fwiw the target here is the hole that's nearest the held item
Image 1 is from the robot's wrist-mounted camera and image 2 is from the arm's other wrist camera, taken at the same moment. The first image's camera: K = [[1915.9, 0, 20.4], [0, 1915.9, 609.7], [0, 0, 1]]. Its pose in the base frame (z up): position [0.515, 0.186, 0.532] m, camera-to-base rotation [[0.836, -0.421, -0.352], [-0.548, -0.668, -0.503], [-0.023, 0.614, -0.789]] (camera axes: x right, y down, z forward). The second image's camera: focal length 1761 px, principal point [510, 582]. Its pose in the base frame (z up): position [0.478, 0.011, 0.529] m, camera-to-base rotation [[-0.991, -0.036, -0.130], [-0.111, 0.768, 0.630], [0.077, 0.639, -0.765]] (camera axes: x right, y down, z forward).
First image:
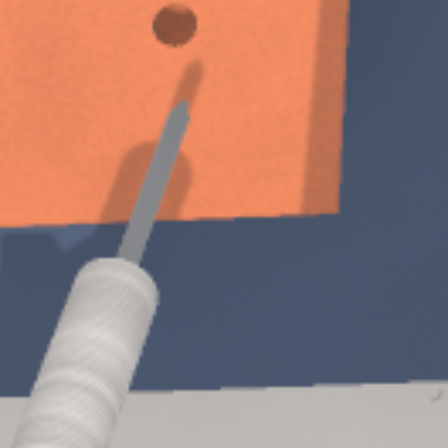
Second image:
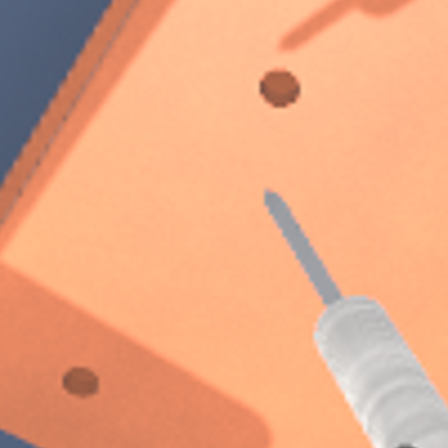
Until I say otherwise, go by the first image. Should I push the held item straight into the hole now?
Not yet. Tilt the held item's tail end 15° right and 9° toward the camera, pivoting on its tip. Move the held item 2 mm away from the camera. Then push it straight in.

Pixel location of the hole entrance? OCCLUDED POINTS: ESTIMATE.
[174, 25]

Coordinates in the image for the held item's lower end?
[185, 100]

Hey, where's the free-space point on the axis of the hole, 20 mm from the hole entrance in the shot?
[182, 93]

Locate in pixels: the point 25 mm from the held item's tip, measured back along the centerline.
[134, 241]

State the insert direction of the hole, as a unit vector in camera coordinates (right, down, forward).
[0.02, -0.61, 0.79]

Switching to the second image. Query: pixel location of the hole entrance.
[279, 88]

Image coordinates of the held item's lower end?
[266, 190]

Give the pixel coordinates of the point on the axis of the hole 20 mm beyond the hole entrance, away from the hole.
[275, 159]

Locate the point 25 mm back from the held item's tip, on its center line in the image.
[329, 293]

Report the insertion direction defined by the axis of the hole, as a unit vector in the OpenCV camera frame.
[-0.08, -0.64, 0.77]

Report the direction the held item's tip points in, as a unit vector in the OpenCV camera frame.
[-0.37, -0.60, 0.71]

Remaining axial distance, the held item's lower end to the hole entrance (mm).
26 mm

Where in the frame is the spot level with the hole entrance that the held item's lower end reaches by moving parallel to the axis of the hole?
[272, 97]

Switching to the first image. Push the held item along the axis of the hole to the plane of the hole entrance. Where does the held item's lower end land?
[175, 12]
